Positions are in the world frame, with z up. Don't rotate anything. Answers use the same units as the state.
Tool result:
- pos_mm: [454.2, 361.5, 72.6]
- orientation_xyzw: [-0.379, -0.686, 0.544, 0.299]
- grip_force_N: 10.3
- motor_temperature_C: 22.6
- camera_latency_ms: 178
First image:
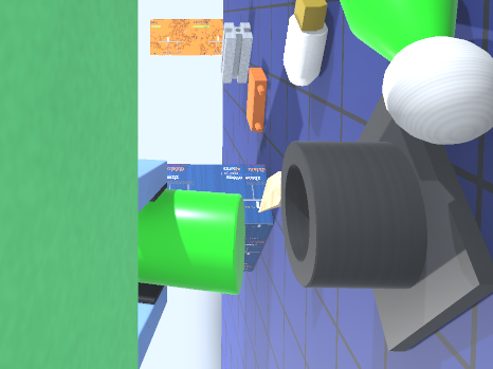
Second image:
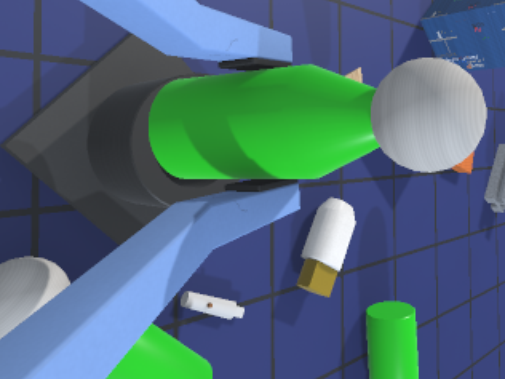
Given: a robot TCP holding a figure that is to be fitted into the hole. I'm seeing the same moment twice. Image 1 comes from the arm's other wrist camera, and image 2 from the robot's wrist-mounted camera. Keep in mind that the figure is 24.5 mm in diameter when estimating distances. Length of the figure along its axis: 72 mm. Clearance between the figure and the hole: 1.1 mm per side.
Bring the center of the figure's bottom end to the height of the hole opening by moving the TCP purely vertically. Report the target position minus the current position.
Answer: [0.0, 0.0, -17.8]
